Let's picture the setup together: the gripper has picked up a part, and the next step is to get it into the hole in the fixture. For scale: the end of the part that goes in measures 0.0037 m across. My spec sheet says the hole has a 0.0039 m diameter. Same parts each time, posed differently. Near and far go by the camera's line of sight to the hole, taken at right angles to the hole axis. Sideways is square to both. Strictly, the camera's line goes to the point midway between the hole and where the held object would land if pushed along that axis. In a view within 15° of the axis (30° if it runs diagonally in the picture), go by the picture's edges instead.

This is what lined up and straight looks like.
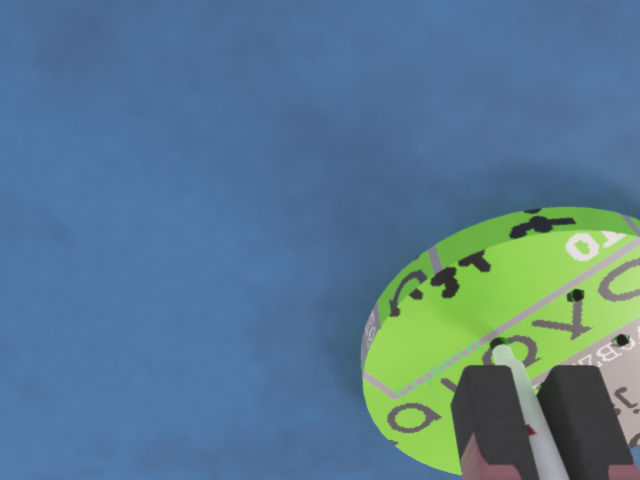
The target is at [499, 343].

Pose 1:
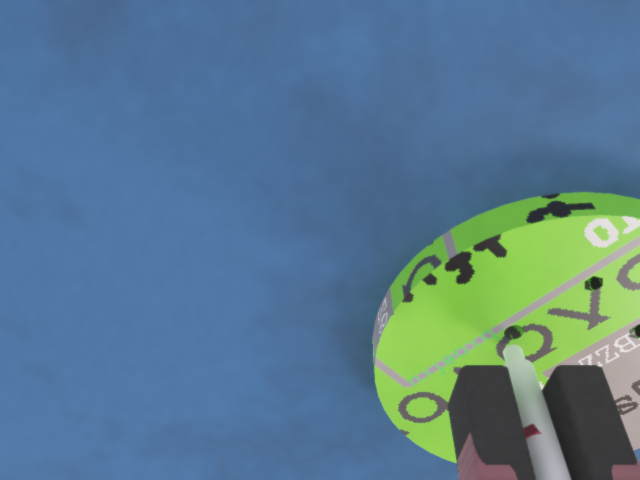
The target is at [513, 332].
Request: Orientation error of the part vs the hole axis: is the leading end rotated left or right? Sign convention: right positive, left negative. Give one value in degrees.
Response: 2
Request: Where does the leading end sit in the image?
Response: [512, 351]
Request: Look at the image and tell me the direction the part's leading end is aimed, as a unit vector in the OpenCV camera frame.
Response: [0.07, -0.57, 0.82]

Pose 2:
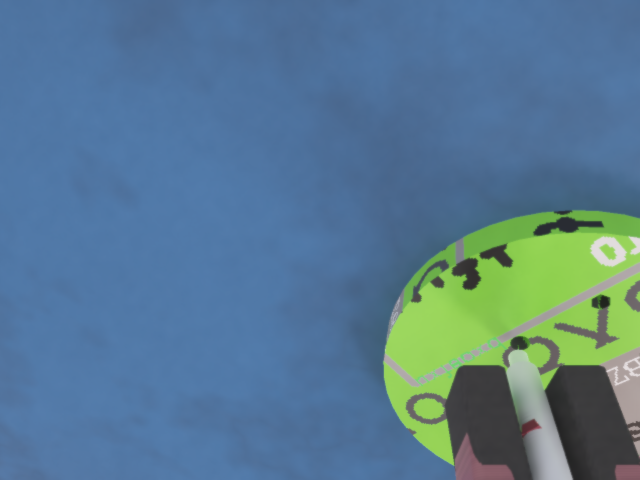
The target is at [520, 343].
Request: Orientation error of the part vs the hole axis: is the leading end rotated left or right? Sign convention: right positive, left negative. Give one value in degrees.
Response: -5
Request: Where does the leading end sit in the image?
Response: [517, 356]
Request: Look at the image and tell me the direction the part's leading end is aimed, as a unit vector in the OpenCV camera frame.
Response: [0.13, -0.48, 0.87]

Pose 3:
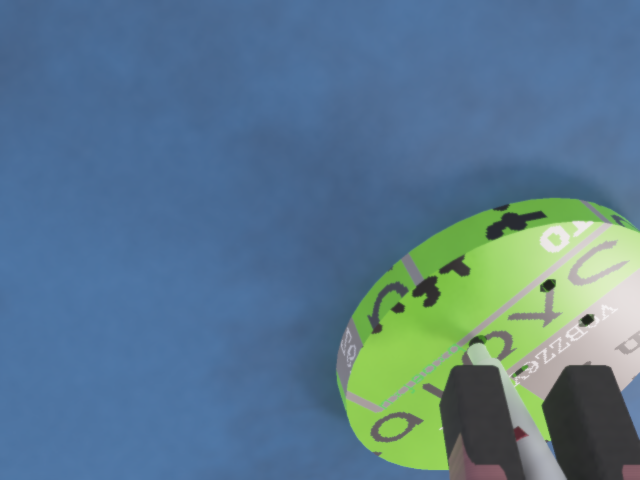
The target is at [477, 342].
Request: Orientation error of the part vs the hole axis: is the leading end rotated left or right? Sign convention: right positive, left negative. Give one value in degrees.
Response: 3
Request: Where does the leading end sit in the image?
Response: [475, 349]
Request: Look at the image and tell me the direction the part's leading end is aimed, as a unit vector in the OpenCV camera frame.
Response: [-0.18, -0.60, 0.78]

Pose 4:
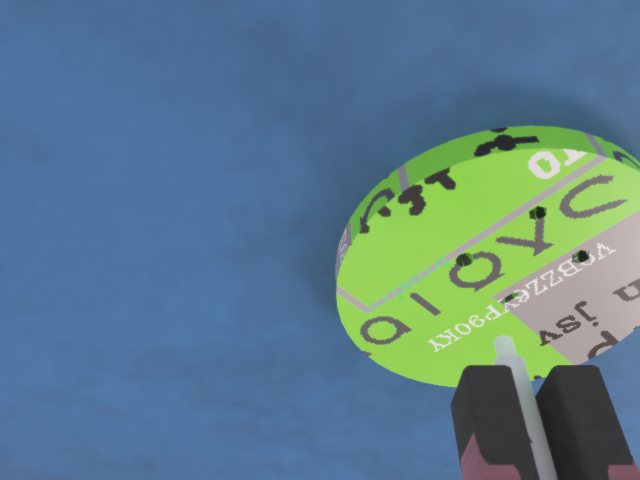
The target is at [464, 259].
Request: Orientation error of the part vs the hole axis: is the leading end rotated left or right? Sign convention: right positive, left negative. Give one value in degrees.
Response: 2
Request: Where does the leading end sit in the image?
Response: [502, 340]
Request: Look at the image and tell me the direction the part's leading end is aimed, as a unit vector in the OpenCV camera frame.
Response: [-0.01, -0.75, 0.66]
